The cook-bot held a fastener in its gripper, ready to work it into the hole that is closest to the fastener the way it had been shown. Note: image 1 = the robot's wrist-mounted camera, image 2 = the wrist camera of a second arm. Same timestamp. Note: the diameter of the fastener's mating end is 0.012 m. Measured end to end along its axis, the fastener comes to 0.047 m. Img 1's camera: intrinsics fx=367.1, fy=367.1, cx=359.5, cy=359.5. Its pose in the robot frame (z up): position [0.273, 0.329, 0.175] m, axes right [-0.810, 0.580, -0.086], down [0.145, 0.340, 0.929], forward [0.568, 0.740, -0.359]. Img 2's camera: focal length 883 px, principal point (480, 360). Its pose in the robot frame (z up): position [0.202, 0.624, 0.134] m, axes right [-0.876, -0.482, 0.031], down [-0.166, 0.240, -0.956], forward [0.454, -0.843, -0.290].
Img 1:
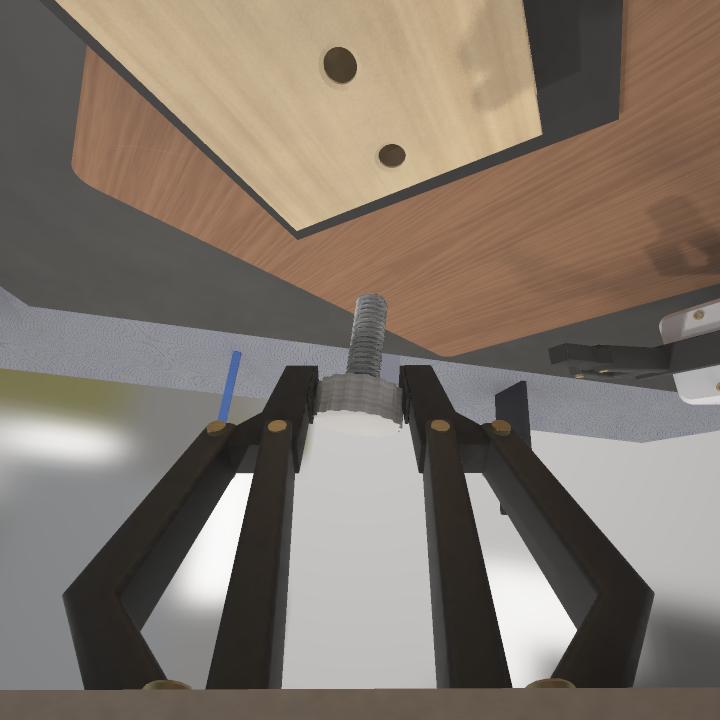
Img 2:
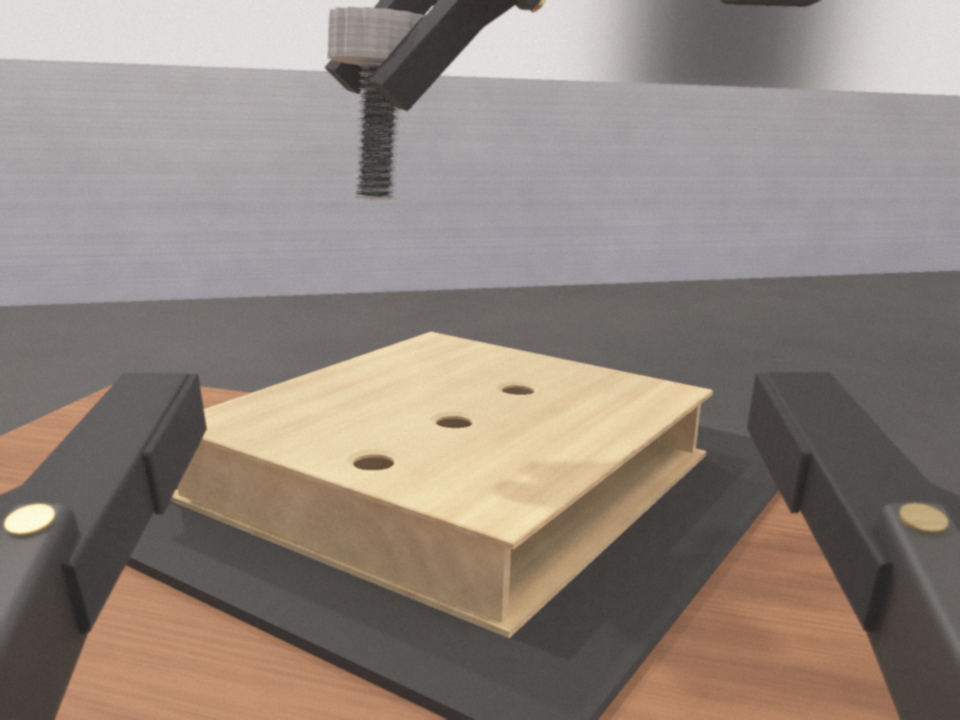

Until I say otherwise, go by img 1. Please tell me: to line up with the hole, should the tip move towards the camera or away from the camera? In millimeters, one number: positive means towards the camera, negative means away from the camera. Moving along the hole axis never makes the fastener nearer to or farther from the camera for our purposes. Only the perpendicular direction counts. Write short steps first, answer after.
Img 1: tip at (372, 302), hole at (391, 157)
Img 2: tip at (374, 198), hole at (373, 459)
Let g be the gap along the axis, d the offset away from img 1's camera, and s the offset to the right in img 1
s ≈ -3.3 mm
In img 1 it looks 47.0 mm out along the axis: 0.64 g + 0.77 d + 0.01 s = 47.0
In img 2 it looks 70.6 mm out along the axis: 0.92 g - 0.13 d - 0.37 s = 70.6
Solving: g = 75.2 mm, d = -1.4 mm
Answer: -1.4
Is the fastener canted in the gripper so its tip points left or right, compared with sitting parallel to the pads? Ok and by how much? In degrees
7° right
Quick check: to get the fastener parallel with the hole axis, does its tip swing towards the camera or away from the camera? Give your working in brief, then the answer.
Tip at (372, 302)
30 mm back along its center line: (362, 376)
If it were straight, that would be at (365, 378)
The difference has a component of 2.1 px towards the camera
At about 0.94 px/mm, that's 2.1 / 0.94 = 2.2 mm
Its rear end leans asin(2.2 / 30) = 4° that way, so its tip points away from the camera
Answer: Towards
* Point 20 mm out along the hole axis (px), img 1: (389, 192)
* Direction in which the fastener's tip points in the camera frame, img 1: [0.12, -0.90, 0.43]
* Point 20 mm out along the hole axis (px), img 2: (373, 395)
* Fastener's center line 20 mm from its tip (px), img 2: (378, 123)
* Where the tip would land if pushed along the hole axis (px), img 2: (375, 454)
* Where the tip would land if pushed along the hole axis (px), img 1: (384, 154)
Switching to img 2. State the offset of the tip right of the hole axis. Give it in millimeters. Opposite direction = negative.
0.5
